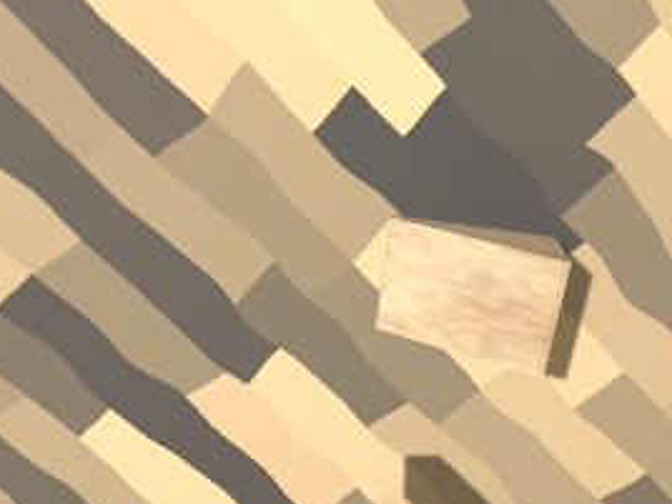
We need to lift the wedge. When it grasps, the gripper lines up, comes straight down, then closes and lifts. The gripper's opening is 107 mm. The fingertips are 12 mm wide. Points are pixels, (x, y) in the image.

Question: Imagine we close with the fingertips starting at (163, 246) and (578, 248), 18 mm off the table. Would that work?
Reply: No
